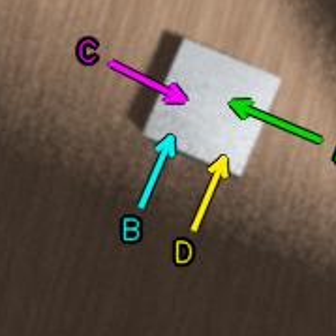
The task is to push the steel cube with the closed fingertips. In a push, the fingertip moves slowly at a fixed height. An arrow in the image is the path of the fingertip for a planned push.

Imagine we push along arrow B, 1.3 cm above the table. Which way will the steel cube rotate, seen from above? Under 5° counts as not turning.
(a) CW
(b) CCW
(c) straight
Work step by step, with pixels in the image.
The push goes from (141, 206) to (170, 137).
In the image, it goes mostly up.
The center of mass is at (212, 113).
The push's line passes left of the center of mass.
Pushing up, left of the center of mass, turns it clockwise.
Answer: a
